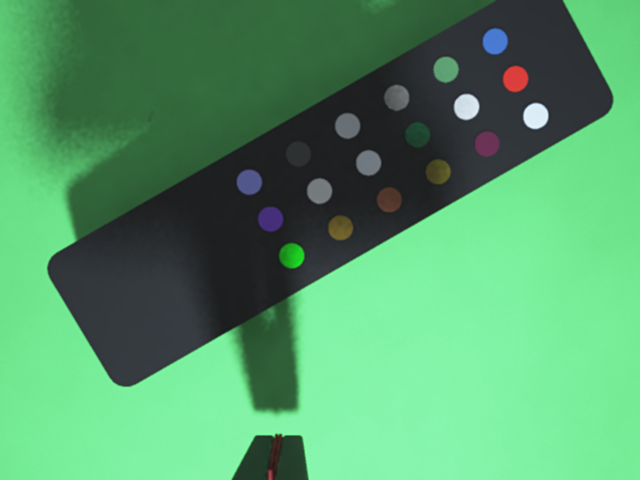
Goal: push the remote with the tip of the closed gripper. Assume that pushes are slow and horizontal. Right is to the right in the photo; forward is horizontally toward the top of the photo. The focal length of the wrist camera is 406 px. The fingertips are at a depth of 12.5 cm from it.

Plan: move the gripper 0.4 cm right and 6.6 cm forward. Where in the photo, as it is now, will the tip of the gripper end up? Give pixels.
[292, 233]

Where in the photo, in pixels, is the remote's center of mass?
[330, 187]

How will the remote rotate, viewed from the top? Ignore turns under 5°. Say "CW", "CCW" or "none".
CW
